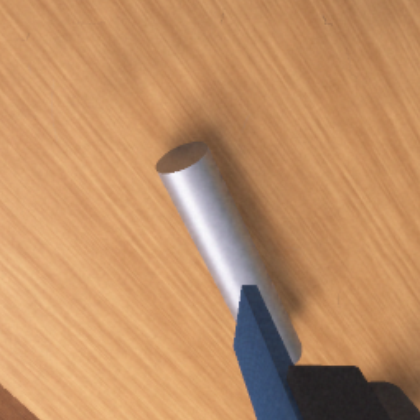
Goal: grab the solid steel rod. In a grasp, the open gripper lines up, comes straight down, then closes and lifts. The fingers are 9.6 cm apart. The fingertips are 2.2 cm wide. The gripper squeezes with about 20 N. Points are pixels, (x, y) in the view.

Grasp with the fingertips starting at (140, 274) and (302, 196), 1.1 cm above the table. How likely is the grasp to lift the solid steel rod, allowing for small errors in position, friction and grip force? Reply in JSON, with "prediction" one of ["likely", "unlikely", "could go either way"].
{"prediction": "likely"}
